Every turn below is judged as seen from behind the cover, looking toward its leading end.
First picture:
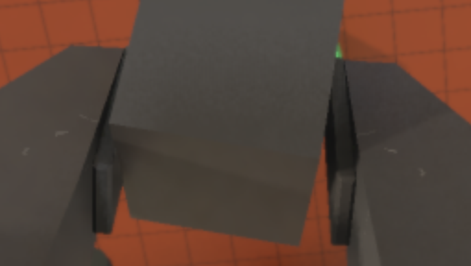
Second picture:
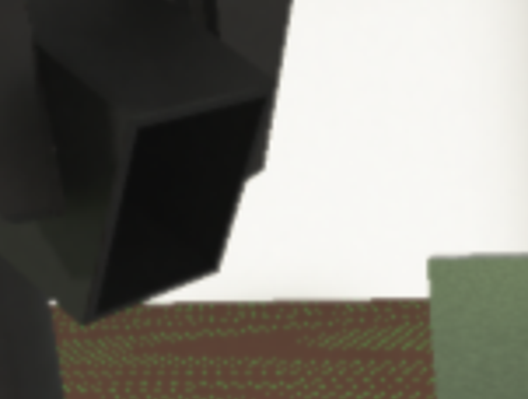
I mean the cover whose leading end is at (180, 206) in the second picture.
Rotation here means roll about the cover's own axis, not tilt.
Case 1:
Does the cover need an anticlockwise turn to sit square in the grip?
Yes

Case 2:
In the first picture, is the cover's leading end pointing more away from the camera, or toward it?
Away

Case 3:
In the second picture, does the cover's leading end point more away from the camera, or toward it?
Toward

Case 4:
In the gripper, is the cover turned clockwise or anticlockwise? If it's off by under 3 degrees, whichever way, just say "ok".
Clockwise
